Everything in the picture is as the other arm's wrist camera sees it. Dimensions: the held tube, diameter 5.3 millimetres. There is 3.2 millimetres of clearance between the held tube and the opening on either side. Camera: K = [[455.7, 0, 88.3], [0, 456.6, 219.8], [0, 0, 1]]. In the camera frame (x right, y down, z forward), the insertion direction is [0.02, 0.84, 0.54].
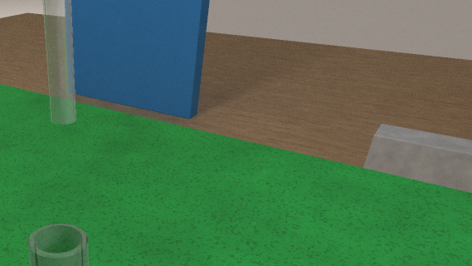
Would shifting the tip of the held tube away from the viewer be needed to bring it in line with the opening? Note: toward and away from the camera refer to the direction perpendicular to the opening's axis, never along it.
no

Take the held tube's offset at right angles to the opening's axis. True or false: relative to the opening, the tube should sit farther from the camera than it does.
False
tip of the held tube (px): (63, 119)
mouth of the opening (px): (58, 238)
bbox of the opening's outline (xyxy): [33, 225, 82, 253]
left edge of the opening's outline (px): (33, 240)
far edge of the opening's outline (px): (57, 225)
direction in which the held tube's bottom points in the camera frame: [0.02, 0.84, 0.55]
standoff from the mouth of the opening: 29 mm
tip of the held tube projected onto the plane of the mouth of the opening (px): (69, 232)
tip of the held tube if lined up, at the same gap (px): (50, 124)
